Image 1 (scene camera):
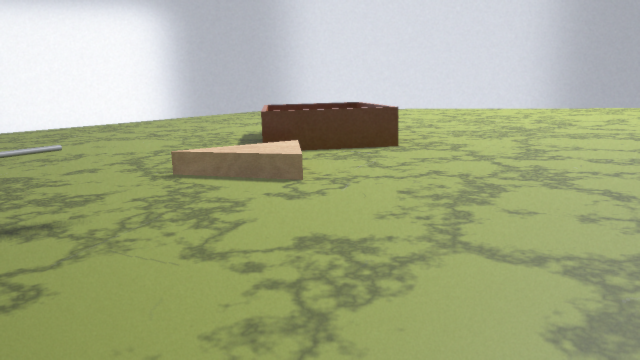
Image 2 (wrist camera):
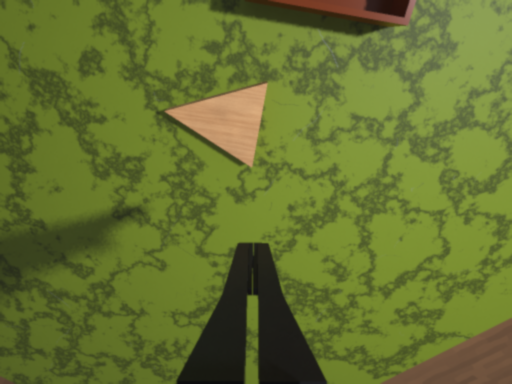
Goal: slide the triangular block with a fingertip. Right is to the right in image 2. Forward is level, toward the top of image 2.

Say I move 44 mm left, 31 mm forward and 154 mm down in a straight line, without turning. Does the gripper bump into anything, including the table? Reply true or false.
true
